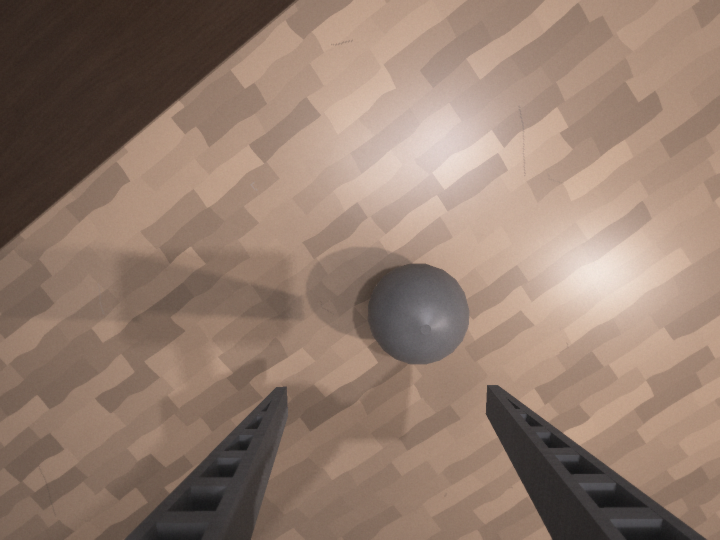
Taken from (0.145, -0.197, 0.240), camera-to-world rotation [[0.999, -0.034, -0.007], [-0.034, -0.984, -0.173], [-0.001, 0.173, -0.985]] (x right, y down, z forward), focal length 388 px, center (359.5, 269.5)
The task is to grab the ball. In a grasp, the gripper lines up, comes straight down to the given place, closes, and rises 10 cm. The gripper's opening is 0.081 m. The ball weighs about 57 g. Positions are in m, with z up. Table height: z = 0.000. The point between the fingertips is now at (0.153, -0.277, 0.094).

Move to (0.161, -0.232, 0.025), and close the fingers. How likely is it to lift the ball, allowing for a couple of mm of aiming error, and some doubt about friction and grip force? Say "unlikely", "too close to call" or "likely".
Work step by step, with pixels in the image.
Open fingertips: (319, 264) and (463, 263)
Their height above the table: 0.025 m
Way in: clear.
The fingers overlap it by 0.021 m from their tips.
They only catch its edge, so the first finger pushes it aside.
Answer: unlikely
